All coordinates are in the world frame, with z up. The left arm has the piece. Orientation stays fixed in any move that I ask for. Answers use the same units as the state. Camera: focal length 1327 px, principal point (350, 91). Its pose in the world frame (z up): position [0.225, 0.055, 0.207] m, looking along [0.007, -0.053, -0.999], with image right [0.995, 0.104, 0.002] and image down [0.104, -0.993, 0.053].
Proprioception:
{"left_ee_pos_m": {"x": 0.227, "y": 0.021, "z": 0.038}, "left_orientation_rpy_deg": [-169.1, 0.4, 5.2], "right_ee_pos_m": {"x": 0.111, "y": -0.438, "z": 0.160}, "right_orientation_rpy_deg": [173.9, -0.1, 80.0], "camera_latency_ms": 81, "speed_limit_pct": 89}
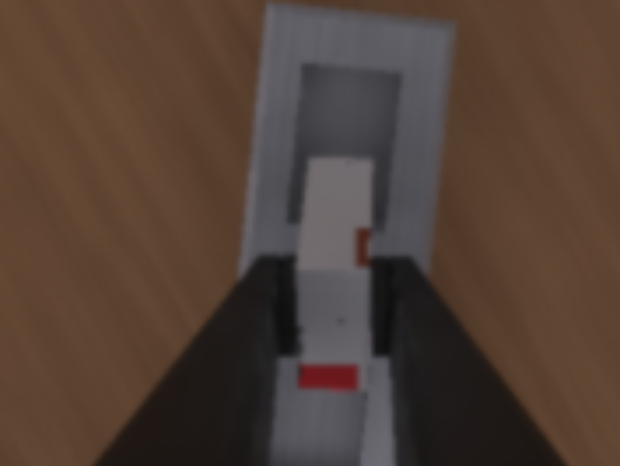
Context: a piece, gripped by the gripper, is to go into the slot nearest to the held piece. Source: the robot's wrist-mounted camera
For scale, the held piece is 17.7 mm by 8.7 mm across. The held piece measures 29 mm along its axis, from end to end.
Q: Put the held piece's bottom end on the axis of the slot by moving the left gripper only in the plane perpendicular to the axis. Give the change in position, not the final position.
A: {"x": 0.000, "y": 0.009, "z": 0.000}

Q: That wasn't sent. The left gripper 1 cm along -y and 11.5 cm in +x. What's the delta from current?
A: {"x": 0.115, "y": -0.010, "z": 0.000}

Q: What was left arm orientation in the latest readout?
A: [-169.1, 0.4, 5.2]
